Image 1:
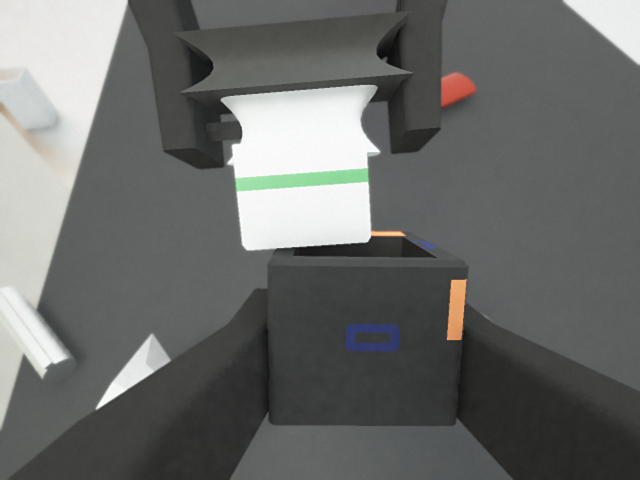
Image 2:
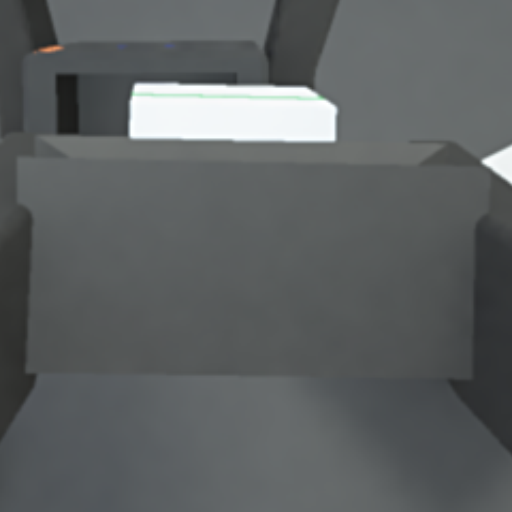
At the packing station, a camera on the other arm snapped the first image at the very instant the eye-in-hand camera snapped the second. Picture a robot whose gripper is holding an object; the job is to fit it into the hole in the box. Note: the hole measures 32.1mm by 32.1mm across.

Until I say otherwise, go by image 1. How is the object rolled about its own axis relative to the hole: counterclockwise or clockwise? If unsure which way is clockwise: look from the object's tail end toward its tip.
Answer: clockwise
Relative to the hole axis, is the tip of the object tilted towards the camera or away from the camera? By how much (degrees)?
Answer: 1° towards
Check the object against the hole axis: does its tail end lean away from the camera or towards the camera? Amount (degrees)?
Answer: 1° away
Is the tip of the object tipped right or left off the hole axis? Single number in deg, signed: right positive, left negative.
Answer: +5
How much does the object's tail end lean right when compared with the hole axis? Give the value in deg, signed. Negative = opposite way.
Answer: -5
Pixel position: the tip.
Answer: (310, 238)
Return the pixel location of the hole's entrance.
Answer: (357, 244)
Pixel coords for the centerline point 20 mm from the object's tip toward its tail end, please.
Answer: (304, 161)
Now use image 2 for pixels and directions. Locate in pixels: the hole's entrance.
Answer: (147, 163)
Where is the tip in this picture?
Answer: (217, 167)
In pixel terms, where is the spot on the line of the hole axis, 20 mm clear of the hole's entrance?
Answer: (133, 190)
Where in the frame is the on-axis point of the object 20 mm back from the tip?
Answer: (228, 199)
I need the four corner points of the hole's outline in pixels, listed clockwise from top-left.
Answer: (55, 73), (237, 72), (238, 253), (59, 252)
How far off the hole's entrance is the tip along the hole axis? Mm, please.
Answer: 1.5 mm
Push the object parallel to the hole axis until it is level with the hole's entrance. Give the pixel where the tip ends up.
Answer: (217, 165)
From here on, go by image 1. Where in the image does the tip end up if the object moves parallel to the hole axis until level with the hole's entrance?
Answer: (310, 243)
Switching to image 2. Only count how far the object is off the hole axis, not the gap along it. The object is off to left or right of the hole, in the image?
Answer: Right
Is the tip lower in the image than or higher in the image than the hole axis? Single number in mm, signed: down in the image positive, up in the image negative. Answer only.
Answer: +0.3
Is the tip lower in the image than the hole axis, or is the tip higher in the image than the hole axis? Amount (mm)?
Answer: 0.3 mm lower
